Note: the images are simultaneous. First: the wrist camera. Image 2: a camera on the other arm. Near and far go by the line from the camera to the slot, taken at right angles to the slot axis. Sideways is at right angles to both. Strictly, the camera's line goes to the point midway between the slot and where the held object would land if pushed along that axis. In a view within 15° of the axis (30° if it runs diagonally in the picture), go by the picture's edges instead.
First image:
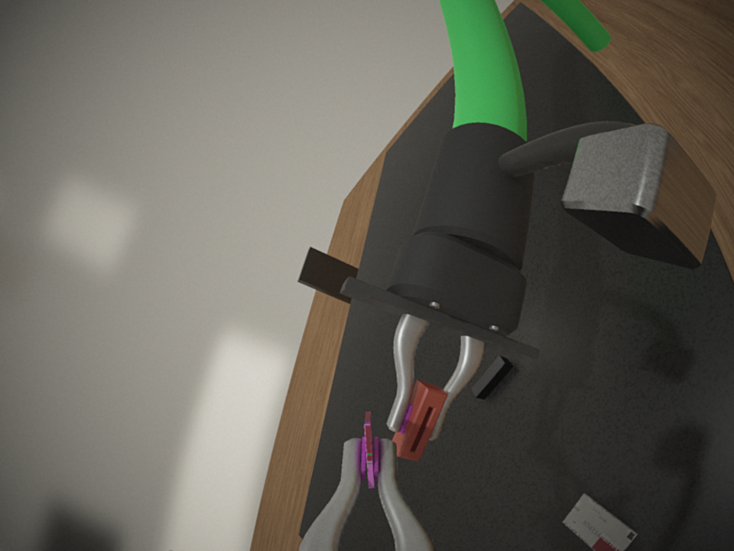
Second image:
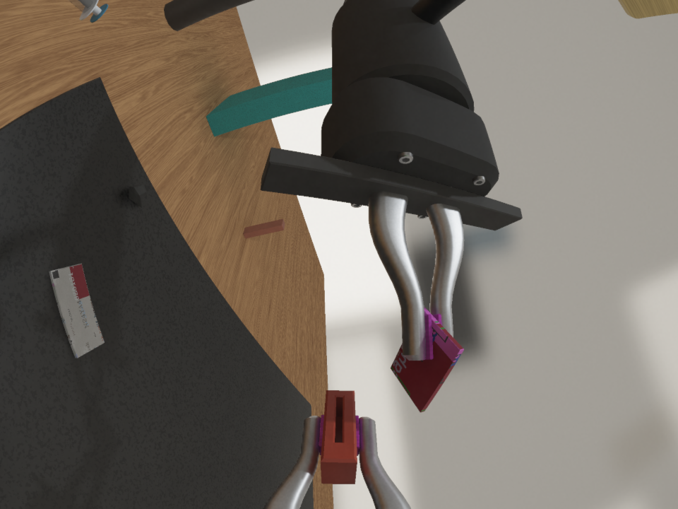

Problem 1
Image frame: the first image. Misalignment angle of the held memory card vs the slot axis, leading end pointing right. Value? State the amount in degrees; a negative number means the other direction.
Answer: +2
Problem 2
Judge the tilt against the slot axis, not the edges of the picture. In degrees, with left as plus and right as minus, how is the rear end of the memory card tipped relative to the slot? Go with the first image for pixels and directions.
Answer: +2°
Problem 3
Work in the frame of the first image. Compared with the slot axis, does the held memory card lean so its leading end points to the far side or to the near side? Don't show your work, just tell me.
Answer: Far side
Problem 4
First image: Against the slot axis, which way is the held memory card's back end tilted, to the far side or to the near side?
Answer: Near side
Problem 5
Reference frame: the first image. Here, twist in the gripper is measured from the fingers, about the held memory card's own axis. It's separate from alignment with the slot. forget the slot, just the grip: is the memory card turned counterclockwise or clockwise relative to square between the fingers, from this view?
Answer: counterclockwise
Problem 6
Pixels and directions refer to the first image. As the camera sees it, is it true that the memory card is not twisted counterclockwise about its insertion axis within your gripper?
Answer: No
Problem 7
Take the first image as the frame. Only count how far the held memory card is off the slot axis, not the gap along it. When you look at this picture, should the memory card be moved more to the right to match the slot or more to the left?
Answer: right
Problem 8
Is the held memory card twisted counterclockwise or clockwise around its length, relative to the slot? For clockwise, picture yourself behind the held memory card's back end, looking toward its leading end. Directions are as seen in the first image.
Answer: Counterclockwise
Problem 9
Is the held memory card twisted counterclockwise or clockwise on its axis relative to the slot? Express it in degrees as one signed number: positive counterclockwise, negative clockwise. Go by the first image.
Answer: +24
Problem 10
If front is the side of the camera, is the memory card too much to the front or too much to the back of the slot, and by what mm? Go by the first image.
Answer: Too much to the front, 15 mm.
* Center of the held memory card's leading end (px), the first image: (369, 437)
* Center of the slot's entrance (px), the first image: (422, 430)
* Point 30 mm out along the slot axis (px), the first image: (445, 457)
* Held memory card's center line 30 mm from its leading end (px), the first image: (369, 455)
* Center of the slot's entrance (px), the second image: (339, 417)
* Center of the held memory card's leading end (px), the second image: (406, 389)
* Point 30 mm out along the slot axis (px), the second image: (340, 354)
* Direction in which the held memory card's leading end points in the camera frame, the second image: [-0.23, 0.89, 0.40]
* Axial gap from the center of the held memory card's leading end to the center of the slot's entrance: 8 mm
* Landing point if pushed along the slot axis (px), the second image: (403, 403)
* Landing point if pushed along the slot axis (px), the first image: (367, 430)
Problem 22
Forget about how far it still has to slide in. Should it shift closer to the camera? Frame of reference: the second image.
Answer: Yes
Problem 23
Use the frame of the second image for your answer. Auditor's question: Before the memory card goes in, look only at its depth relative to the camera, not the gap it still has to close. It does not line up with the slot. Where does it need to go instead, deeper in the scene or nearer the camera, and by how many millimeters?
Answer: Nearer the camera, 11 mm
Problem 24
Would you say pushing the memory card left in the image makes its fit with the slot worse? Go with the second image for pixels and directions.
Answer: No
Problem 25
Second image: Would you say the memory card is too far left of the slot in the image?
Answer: No
